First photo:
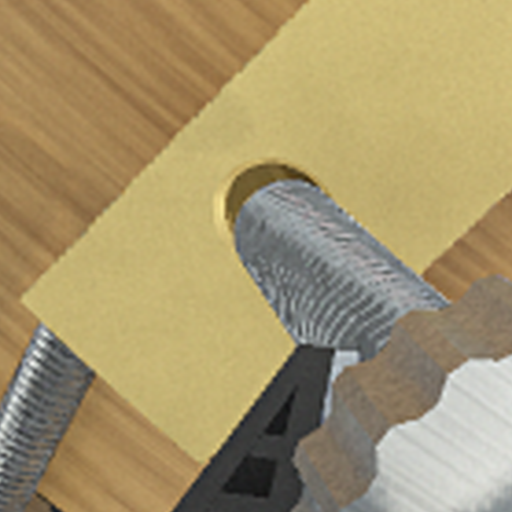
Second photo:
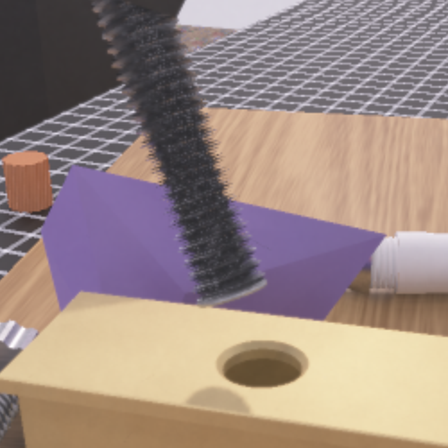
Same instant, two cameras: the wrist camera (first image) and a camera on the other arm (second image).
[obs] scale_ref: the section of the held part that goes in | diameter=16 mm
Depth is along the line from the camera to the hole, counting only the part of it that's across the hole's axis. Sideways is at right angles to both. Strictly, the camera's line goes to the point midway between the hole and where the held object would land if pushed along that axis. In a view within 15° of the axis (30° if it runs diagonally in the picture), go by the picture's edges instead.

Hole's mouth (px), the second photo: (262, 363)
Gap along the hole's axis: 15 mm
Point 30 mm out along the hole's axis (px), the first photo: (222, 300)
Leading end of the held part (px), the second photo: (233, 296)
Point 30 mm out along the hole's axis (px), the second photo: (261, 232)
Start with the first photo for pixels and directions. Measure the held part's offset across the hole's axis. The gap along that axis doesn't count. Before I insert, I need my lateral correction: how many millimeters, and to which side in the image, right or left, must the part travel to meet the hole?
3 mm, left
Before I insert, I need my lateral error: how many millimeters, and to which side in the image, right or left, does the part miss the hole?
3 mm, right
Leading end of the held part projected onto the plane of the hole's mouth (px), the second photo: (234, 356)
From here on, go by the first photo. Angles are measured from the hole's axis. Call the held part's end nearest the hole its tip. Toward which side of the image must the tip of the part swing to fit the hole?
Right
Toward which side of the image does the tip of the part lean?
Left
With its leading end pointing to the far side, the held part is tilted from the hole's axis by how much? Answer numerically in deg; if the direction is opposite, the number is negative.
20
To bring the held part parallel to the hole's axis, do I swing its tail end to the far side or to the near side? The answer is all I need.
Far side
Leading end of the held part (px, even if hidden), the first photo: (287, 232)
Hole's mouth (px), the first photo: (274, 217)
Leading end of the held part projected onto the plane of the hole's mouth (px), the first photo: (308, 196)
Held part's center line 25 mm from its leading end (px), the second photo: (193, 180)
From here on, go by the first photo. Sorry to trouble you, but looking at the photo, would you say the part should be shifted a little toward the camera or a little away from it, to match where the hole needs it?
away
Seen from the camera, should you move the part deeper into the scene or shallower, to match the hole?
Deeper
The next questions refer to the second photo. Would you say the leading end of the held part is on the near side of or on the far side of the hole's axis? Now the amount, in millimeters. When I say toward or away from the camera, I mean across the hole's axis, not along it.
Far side, 3 mm
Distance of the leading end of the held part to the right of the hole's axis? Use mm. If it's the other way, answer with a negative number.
-6
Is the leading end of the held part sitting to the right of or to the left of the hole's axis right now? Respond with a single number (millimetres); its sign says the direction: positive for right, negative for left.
-6
